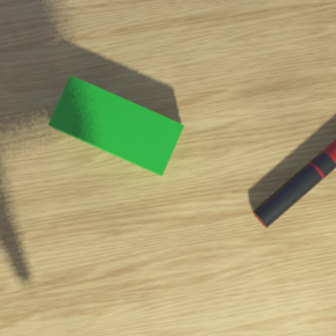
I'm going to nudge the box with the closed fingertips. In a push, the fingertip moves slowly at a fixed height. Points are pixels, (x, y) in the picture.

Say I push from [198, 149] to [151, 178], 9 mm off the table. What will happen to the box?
It slides, and turns clockwise by about 20° (seen from above).
